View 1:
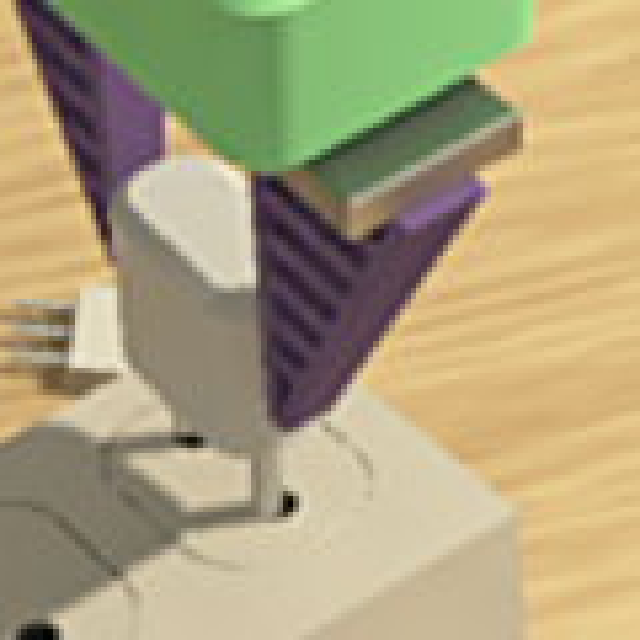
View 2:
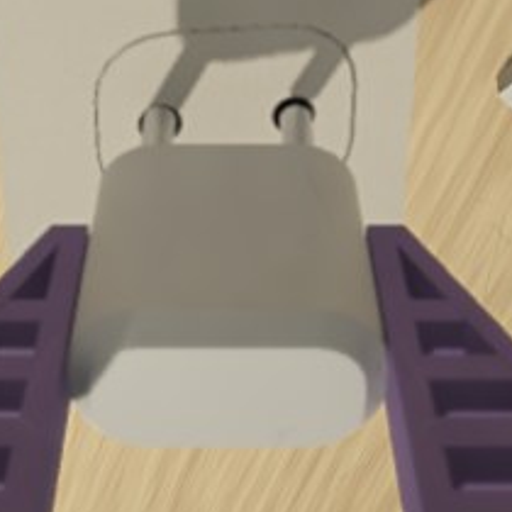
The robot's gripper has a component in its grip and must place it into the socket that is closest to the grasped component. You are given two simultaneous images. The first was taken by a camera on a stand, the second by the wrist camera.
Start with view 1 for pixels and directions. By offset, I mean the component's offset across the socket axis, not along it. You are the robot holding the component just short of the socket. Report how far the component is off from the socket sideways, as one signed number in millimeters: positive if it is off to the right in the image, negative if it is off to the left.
-1.1 mm
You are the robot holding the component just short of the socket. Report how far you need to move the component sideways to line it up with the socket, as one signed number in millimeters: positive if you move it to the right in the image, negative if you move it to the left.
+1.1 mm
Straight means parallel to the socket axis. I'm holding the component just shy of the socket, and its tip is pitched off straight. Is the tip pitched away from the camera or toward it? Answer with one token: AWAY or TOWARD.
AWAY
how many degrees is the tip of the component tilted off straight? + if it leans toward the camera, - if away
-6°
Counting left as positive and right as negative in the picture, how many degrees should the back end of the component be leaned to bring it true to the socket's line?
3°
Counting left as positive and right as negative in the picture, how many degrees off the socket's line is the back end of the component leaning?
-3°
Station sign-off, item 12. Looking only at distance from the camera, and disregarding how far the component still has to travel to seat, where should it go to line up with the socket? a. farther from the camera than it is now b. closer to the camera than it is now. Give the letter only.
a
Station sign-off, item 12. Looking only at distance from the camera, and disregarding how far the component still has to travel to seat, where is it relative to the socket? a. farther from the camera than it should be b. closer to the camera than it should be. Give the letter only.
b
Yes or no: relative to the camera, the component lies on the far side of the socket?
No
